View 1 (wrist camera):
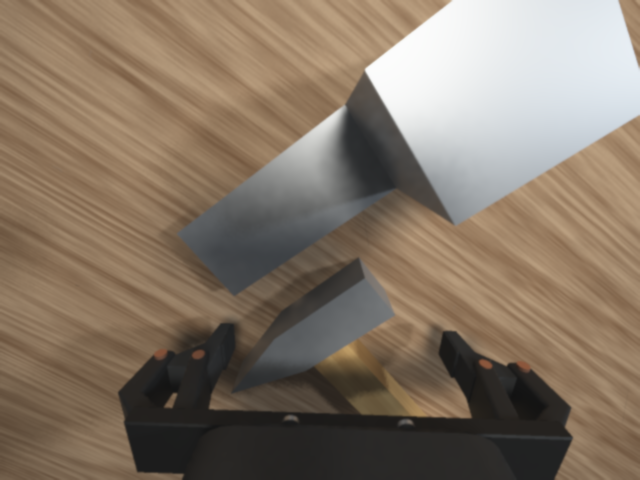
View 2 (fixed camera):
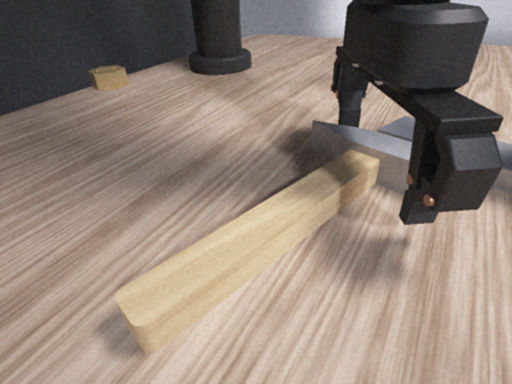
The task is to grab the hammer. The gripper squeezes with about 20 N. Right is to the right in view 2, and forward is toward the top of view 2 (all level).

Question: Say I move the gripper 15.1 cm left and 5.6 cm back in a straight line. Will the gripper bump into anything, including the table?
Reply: Yes
